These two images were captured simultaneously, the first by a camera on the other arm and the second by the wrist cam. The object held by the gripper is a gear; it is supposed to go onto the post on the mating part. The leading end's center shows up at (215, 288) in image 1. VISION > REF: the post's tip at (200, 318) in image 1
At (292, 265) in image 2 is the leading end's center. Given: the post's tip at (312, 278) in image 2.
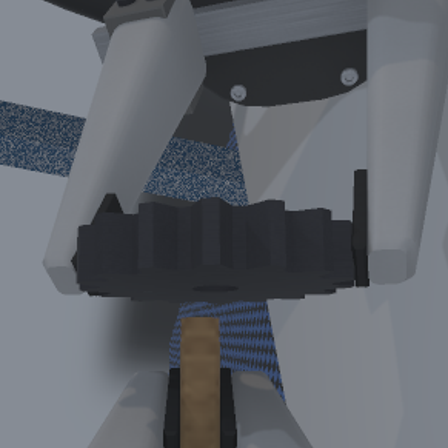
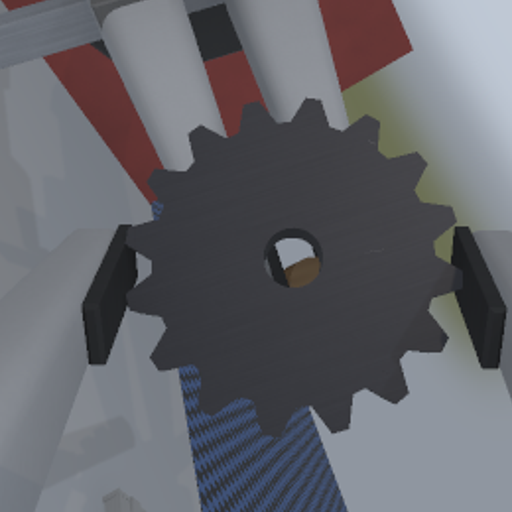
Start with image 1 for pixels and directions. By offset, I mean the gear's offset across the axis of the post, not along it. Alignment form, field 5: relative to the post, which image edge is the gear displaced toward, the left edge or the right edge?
Right edge
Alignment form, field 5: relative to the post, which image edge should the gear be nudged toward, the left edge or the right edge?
Left edge
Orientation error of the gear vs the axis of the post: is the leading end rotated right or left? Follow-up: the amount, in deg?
0 deg
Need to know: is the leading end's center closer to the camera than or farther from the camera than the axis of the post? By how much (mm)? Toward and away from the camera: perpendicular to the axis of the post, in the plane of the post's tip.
2.1 mm closer
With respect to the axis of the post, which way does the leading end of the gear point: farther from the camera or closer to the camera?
closer
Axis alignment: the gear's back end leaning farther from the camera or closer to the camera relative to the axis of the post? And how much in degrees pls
2 deg farther
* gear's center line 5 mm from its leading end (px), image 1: (214, 257)
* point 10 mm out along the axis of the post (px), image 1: (200, 257)
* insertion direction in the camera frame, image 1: [0.00, 1.00, -0.09]
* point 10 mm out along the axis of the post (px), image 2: (314, 268)
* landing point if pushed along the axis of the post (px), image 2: (292, 269)
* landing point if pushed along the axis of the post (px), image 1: (215, 317)
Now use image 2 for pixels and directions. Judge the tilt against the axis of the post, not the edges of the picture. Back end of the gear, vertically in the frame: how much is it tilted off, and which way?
2°, down
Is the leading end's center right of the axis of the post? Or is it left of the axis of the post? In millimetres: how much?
2.9 mm left
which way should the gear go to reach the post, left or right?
right
